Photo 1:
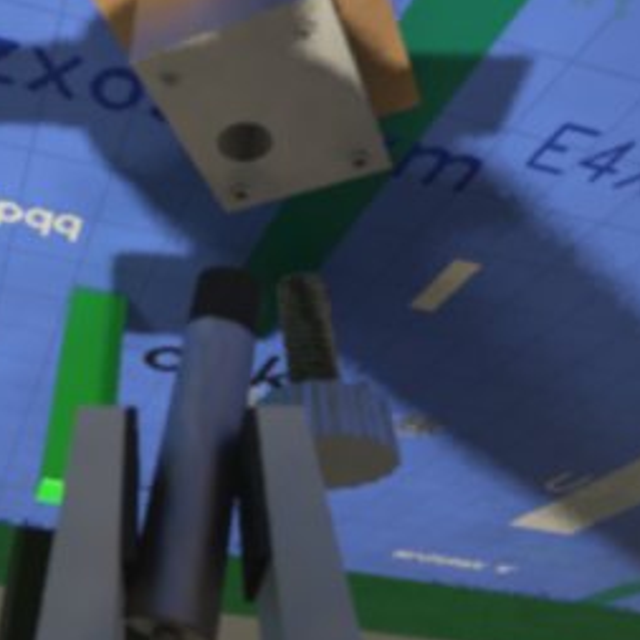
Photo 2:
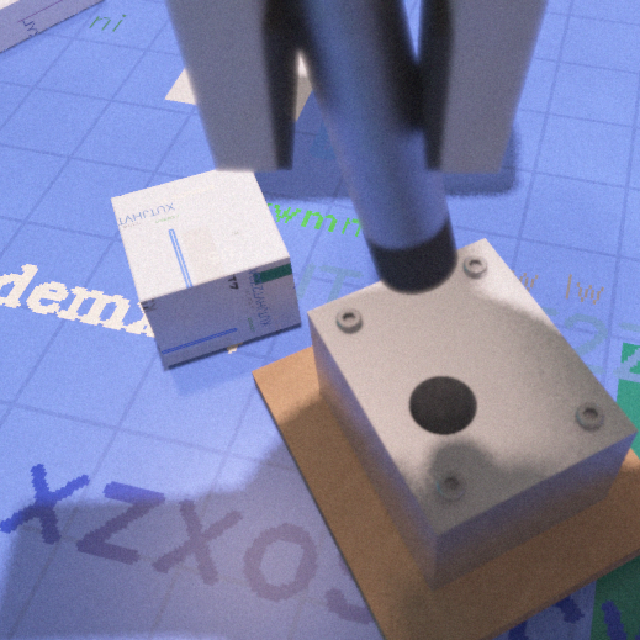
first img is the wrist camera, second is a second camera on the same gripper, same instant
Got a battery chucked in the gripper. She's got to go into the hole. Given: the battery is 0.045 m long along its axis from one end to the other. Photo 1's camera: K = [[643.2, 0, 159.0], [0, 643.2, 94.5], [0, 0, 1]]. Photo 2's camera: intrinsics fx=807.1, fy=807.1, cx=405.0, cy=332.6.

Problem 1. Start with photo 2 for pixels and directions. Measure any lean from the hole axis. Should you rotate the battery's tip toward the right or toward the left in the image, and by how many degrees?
Toward the left, 11°
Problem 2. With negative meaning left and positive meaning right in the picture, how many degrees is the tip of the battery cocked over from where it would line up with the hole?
11°
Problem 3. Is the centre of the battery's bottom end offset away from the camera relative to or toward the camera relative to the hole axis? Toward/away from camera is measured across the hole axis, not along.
away
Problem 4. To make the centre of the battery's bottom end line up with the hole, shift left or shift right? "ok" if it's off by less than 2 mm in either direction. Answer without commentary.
right
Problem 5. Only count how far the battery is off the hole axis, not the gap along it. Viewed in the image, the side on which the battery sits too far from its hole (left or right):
Left
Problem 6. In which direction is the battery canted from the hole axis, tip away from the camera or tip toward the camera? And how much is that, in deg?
away, 1 deg
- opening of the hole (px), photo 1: x=244, y=142
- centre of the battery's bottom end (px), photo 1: x=229, y=284
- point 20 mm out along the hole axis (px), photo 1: x=251, y=223
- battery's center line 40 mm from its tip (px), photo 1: x=176, y=588
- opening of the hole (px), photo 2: x=442, y=404
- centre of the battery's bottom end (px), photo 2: x=417, y=263
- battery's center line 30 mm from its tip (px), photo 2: x=362, y=68
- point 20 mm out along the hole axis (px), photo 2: x=448, y=331
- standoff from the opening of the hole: 33.4 mm
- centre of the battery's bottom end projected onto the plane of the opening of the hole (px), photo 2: x=414, y=398
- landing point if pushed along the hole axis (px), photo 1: x=222, y=137
